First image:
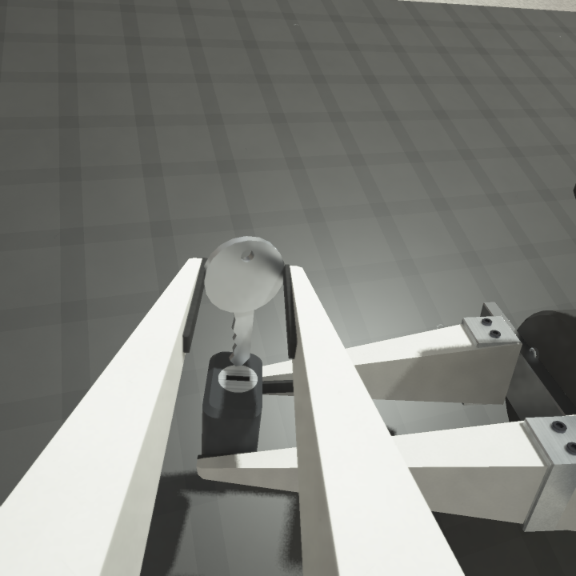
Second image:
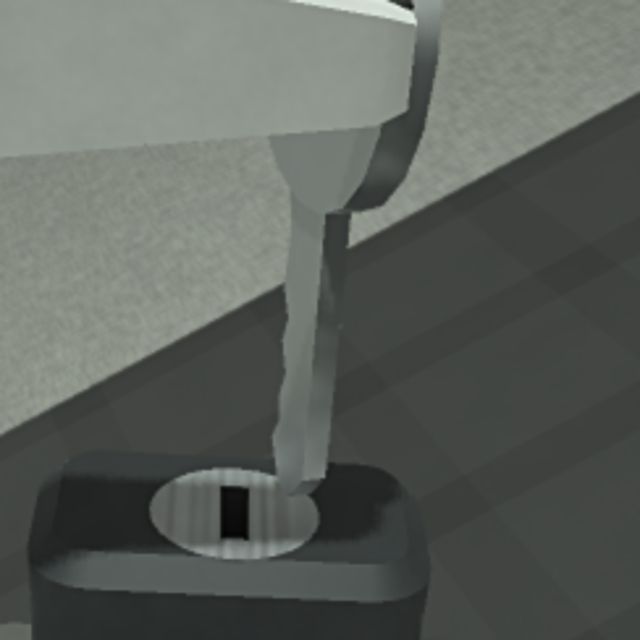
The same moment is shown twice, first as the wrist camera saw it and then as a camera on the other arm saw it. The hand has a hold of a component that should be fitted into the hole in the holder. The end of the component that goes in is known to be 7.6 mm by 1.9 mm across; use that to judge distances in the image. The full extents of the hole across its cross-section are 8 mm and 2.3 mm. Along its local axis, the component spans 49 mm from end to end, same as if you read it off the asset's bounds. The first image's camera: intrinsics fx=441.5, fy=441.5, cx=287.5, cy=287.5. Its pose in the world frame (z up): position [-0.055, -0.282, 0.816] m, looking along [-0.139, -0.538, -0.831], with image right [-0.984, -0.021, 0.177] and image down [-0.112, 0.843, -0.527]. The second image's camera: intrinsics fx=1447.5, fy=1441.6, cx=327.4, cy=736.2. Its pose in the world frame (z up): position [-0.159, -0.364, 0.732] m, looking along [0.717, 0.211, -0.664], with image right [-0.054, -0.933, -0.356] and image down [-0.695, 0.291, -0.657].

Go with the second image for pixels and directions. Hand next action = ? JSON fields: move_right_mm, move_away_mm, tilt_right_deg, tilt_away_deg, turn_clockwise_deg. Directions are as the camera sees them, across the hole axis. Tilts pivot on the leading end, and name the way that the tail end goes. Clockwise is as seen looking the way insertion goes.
{"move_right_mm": -4.6, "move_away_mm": -0.6, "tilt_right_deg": 0, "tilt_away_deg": 0, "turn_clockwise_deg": 19}
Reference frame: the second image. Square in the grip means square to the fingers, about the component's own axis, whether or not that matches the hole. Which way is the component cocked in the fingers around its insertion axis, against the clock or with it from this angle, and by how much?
Against the clock, 19°
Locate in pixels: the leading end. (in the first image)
(238, 364)
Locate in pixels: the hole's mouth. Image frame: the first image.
(238, 378)
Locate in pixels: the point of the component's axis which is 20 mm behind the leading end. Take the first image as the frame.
(241, 317)
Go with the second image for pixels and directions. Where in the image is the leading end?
(294, 487)
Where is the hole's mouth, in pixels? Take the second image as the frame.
(234, 512)
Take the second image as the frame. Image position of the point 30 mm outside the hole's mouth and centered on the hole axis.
(255, 130)
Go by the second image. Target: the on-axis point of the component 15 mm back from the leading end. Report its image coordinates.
(308, 310)
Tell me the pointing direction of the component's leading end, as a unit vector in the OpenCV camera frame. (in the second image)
[-0.09, 0.76, 0.65]
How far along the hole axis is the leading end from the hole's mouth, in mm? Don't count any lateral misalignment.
2 mm
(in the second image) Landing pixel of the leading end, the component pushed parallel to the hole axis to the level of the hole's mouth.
(291, 513)
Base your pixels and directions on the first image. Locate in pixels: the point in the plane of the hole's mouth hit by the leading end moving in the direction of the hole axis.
(237, 369)
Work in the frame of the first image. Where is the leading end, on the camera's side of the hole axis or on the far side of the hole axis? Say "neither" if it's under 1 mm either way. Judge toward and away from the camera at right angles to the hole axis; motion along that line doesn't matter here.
far side
